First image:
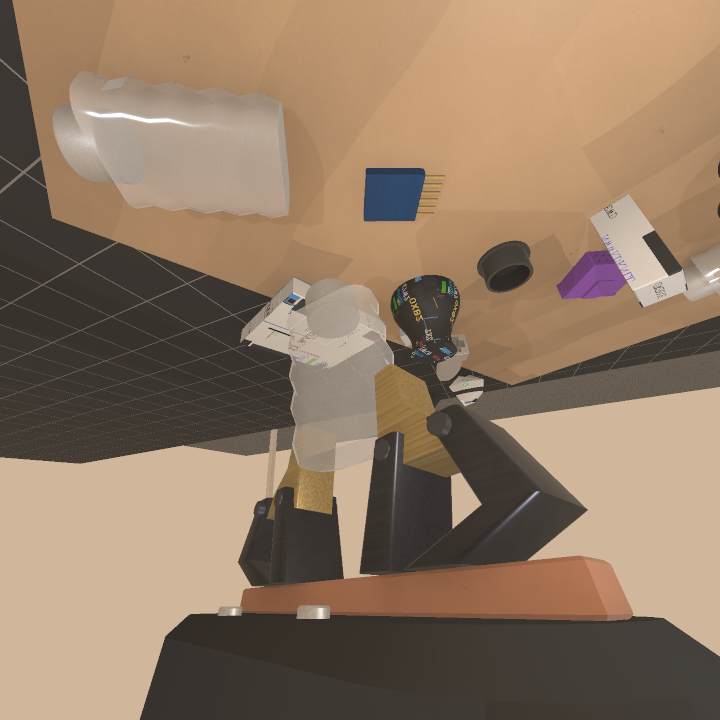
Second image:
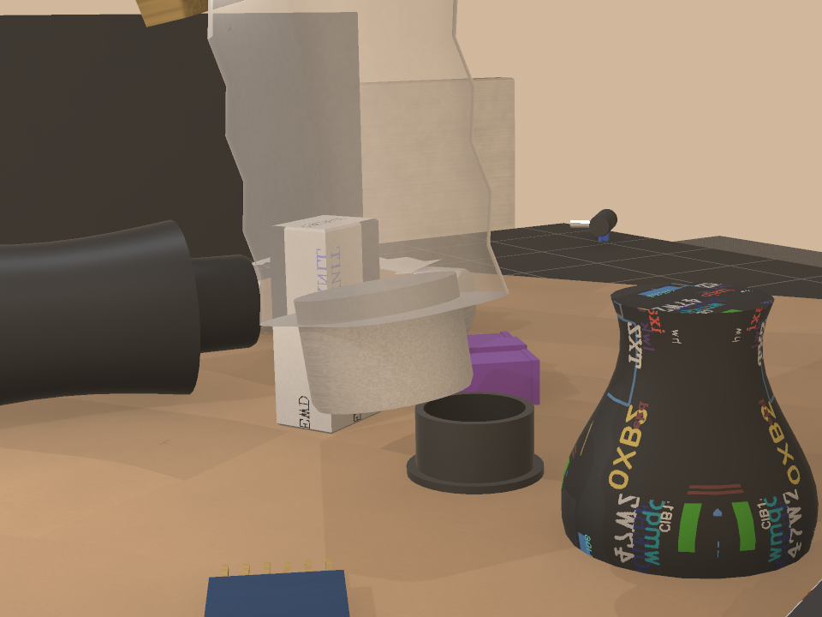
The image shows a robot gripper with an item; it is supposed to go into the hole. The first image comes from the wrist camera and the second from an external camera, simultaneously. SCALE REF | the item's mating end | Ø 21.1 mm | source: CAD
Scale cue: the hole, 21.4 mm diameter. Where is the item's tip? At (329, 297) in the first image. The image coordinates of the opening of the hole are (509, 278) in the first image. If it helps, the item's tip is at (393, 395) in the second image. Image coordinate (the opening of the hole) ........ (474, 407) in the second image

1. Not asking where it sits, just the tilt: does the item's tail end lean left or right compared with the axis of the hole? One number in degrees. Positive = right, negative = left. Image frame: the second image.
-9
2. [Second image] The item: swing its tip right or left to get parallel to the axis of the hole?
left
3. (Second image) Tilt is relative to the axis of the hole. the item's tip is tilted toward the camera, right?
yes
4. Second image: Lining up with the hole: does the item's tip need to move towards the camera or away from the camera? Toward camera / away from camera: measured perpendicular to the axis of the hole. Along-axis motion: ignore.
away
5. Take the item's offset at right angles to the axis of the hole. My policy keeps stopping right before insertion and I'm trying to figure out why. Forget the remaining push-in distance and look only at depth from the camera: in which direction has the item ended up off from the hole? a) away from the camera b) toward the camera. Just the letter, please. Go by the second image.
b
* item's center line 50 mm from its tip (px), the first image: (347, 400)
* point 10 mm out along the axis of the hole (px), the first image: (514, 292)
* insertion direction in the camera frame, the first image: [-0.05, -0.89, 0.45]
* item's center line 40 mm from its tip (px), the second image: (340, 85)
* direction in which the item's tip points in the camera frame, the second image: [0.17, 0.98, 0.10]
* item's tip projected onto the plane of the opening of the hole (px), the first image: (329, 245)
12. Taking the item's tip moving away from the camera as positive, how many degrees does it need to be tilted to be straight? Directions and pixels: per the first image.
-5°
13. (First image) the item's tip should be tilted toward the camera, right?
yes
